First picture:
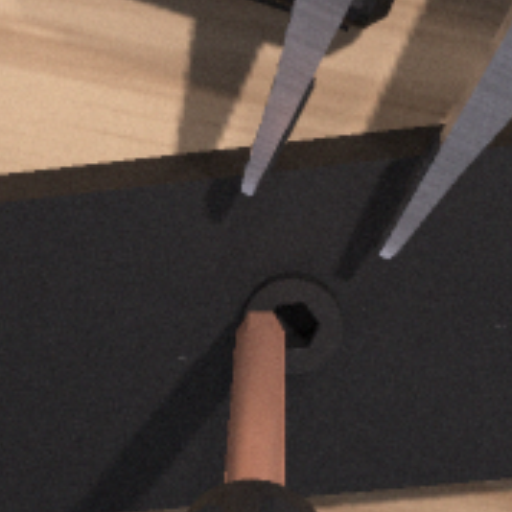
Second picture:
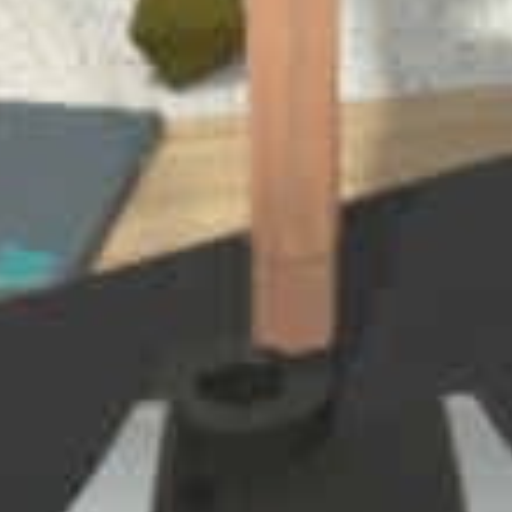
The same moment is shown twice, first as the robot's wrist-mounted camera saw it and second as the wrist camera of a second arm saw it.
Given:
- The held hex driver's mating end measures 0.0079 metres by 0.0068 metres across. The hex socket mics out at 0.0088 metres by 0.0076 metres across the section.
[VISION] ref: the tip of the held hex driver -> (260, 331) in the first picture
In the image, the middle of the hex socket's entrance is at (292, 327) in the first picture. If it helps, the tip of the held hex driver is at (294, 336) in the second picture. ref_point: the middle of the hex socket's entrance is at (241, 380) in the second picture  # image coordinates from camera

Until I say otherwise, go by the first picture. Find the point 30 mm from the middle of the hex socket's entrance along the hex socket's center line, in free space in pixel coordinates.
(292, 388)
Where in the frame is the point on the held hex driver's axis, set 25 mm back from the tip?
(258, 382)
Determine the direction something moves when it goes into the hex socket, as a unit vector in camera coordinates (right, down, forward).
[0.08, -0.37, 0.92]
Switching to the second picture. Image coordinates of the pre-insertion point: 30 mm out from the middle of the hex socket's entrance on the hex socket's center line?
(235, 72)
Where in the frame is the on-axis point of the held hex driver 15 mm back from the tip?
(293, 187)
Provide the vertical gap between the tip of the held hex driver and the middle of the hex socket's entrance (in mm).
3
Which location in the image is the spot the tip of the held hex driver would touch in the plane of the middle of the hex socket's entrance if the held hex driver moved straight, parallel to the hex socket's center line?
(294, 369)
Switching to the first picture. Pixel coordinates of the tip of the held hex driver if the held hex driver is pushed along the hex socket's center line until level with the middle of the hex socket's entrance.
(260, 325)
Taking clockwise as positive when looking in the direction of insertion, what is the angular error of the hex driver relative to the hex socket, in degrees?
7°
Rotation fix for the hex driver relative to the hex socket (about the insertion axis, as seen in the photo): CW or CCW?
CCW
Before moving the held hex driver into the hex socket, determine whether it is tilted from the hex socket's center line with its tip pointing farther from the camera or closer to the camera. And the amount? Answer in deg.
0°
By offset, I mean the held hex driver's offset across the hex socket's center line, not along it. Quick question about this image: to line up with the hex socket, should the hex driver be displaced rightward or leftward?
It should be displaced rightward.
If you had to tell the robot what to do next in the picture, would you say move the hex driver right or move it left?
I'd say move it right.
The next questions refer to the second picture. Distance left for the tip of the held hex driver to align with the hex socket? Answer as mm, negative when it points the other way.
5
